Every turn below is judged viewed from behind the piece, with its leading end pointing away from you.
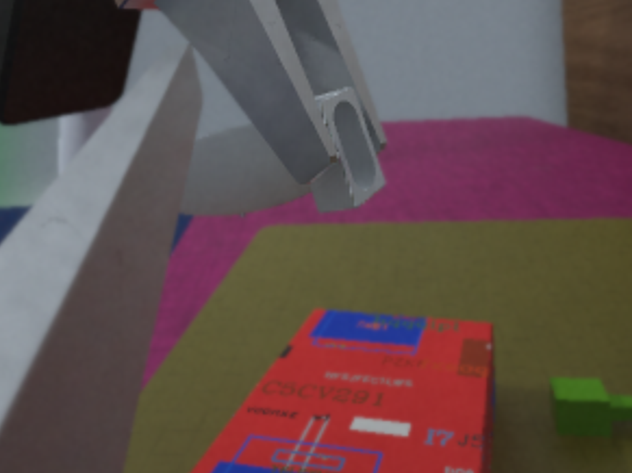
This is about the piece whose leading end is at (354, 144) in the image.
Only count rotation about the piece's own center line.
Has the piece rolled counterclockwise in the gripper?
no
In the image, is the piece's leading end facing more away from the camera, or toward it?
toward
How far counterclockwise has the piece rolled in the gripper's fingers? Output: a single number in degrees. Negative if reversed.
-12
